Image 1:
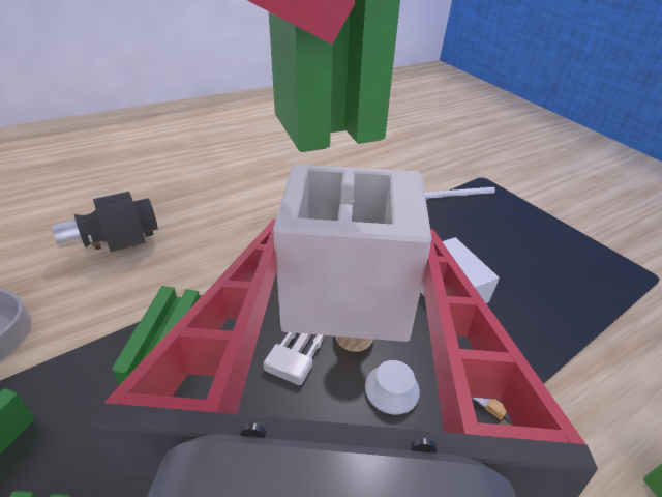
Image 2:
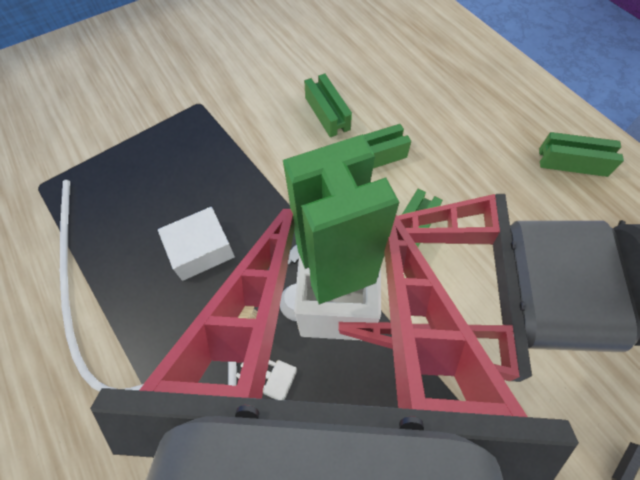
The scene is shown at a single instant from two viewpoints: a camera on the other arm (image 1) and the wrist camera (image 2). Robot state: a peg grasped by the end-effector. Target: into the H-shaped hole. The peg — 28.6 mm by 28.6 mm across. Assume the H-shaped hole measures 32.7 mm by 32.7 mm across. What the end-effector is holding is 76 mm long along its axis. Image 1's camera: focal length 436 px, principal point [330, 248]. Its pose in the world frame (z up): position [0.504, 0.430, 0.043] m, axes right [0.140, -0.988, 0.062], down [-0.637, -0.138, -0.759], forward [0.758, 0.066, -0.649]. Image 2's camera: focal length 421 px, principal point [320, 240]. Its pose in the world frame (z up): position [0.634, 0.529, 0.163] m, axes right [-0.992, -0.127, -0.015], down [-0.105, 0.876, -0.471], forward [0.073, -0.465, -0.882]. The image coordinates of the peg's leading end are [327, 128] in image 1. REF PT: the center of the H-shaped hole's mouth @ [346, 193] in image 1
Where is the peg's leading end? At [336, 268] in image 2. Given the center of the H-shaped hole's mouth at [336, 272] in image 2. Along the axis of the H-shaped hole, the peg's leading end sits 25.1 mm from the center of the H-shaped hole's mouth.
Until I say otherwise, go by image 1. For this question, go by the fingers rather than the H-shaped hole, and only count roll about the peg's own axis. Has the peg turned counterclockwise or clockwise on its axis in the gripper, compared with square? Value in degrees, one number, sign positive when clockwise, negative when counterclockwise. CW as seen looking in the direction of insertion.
-25
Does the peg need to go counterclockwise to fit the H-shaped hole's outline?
No
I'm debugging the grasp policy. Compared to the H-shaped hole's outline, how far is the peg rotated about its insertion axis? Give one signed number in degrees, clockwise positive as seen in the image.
-25°
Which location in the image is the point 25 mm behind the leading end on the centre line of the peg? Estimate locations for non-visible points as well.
[329, 49]
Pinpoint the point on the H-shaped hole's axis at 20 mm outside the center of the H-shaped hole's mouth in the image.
[349, 144]
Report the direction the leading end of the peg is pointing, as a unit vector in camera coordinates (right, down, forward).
[-0.02, 0.76, 0.64]
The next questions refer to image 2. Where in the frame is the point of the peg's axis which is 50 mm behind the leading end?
[338, 217]
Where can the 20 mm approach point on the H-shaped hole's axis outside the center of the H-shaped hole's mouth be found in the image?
[336, 257]
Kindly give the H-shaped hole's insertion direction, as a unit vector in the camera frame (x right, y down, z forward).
[0.02, 0.44, 0.90]
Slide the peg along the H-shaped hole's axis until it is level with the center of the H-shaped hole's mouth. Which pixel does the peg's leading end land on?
[335, 285]
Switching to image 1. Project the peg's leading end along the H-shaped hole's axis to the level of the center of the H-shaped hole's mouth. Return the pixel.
[326, 192]
